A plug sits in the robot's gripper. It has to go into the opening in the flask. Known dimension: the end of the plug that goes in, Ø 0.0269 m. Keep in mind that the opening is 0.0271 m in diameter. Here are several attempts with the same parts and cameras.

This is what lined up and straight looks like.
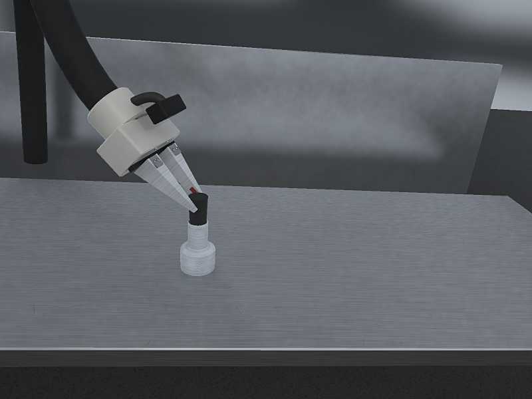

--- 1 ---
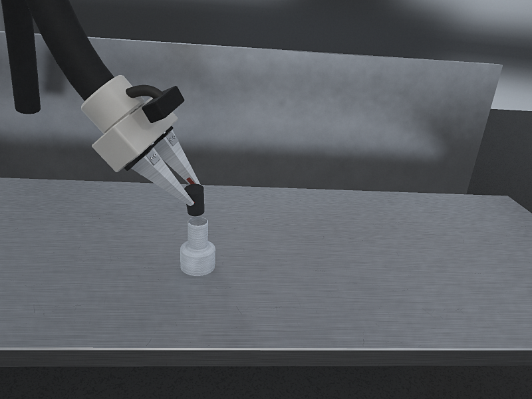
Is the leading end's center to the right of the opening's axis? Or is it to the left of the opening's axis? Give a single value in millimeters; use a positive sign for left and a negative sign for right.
3.0

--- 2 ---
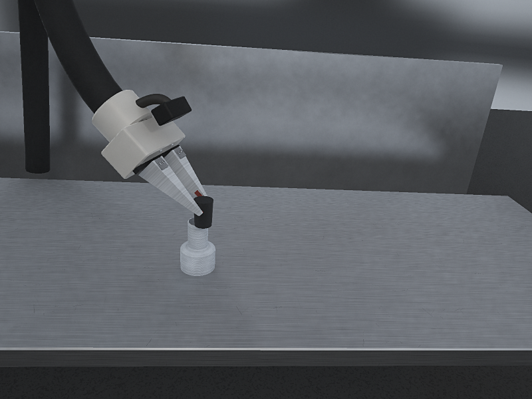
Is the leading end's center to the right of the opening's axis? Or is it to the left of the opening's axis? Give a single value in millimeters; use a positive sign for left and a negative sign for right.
-7.5

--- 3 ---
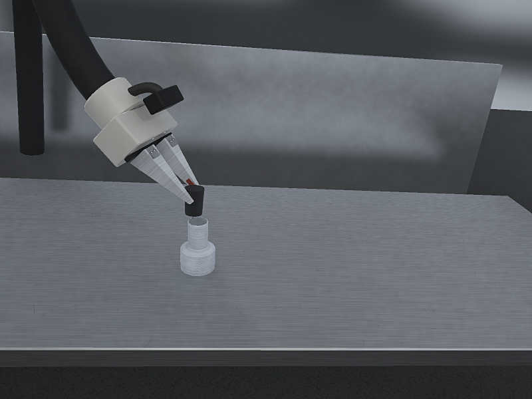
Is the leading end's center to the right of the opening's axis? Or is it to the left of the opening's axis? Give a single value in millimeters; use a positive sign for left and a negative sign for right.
6.5
